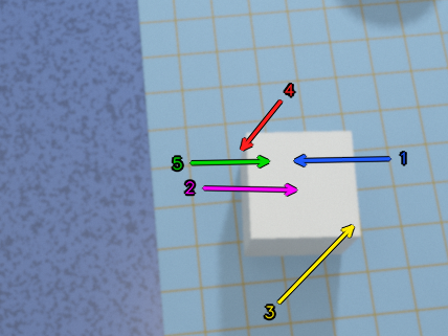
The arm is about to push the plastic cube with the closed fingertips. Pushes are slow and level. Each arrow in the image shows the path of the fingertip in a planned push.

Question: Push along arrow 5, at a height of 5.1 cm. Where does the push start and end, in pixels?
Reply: From (192, 163) to (267, 161)

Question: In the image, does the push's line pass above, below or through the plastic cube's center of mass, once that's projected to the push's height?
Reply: Above it

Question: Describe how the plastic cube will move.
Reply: It slides, and turns clockwise by about 10° (seen from above).
